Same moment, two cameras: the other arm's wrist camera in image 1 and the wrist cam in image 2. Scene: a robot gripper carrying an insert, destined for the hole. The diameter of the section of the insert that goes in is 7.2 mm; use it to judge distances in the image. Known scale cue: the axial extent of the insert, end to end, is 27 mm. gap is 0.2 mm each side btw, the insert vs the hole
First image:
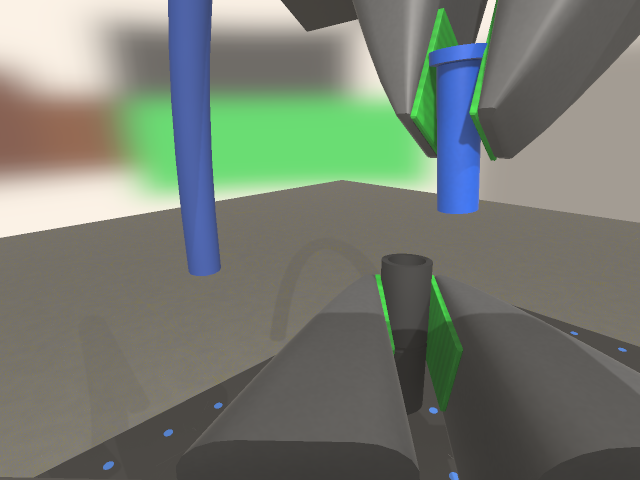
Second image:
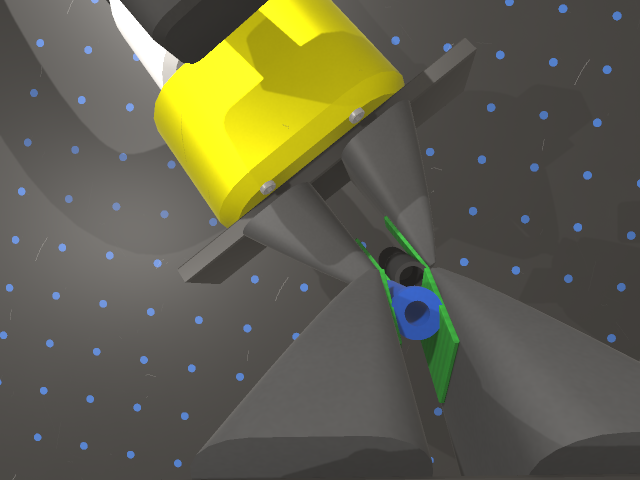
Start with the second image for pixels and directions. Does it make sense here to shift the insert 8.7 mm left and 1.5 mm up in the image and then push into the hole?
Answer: Not yet. That move goes the wrong way. Tilt the insert's rear end 7 degrees down in the image, pivoting on its tip. Shift the insert 8.7 mm right and 1.5 mm up in the image. Then push it straight in.
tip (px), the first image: (457, 208)
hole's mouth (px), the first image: (406, 260)
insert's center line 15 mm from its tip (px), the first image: (458, 124)
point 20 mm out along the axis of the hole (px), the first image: (412, 159)
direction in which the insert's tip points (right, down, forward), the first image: [0.10, 0.95, 0.30]
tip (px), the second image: (388, 294)
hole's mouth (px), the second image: (412, 279)
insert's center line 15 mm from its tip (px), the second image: (402, 303)
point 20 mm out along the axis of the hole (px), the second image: (433, 297)
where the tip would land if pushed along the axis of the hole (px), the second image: (381, 284)
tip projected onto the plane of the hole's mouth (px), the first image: (452, 266)

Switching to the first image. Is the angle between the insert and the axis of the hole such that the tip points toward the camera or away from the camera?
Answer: away

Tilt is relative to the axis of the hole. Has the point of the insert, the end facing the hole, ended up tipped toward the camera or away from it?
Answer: Away from it
